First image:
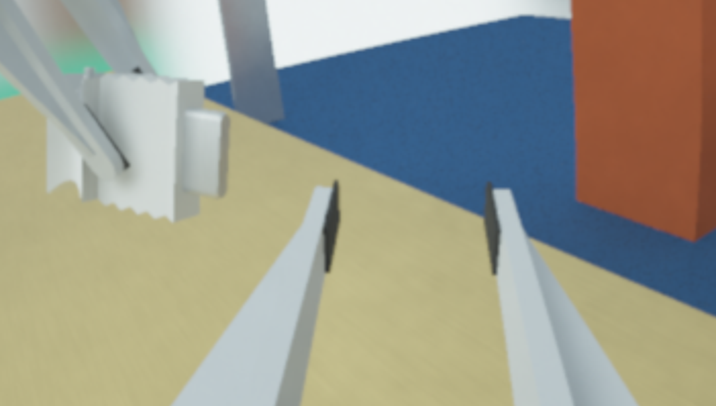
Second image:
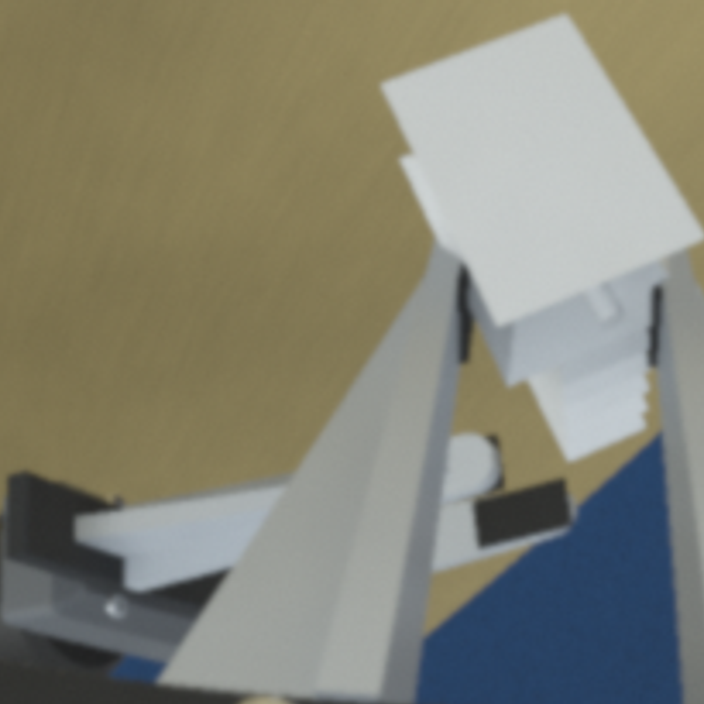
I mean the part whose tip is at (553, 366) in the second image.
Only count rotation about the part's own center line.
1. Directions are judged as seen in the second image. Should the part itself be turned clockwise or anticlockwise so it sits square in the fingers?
clockwise
